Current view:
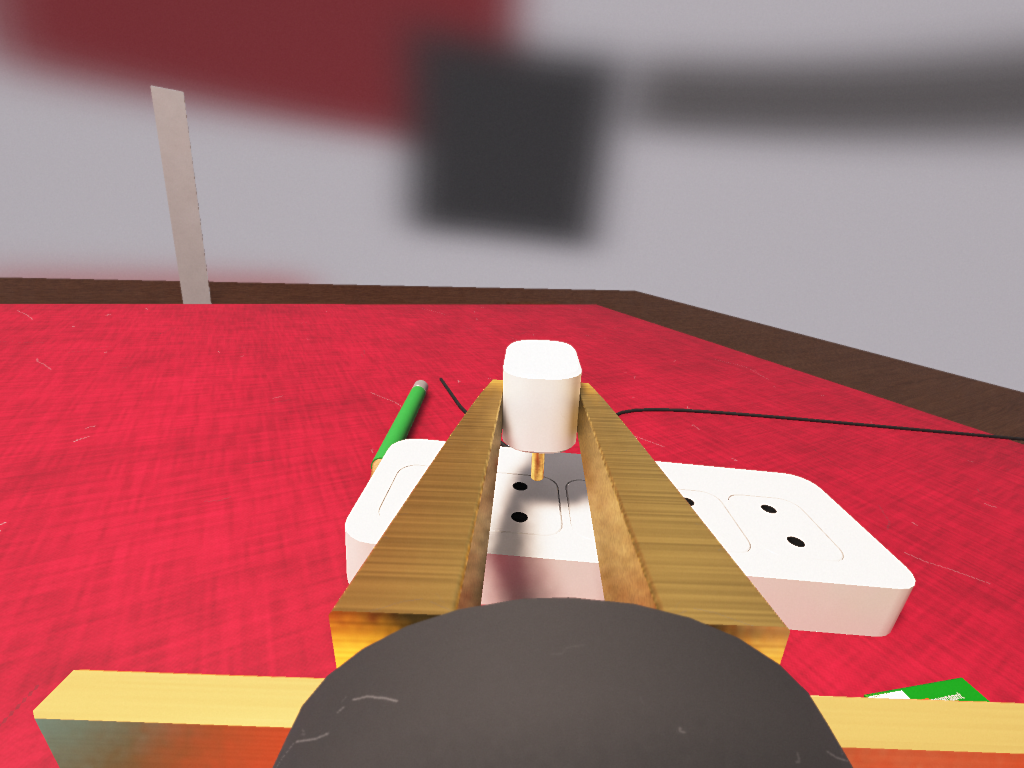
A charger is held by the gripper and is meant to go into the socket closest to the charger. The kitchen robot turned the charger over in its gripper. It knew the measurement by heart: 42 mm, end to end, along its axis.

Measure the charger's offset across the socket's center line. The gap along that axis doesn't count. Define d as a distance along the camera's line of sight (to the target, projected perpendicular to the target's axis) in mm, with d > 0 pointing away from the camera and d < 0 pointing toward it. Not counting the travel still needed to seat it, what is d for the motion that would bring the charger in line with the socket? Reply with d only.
-8.3

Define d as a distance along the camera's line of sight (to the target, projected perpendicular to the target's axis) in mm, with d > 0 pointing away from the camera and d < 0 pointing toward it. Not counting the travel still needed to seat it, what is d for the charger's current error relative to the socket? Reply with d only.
8.3

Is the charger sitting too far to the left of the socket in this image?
No

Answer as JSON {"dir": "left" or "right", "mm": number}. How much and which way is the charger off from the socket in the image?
{"dir": "right", "mm": 4.5}

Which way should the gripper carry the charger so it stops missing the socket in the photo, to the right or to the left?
It should carry it to the left.

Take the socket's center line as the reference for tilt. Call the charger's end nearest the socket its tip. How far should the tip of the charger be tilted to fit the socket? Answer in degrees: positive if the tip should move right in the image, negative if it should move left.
-4°

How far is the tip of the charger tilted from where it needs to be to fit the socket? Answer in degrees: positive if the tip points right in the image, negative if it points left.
+4°

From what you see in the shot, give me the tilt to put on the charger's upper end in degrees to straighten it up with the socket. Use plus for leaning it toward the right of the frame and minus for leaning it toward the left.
4°
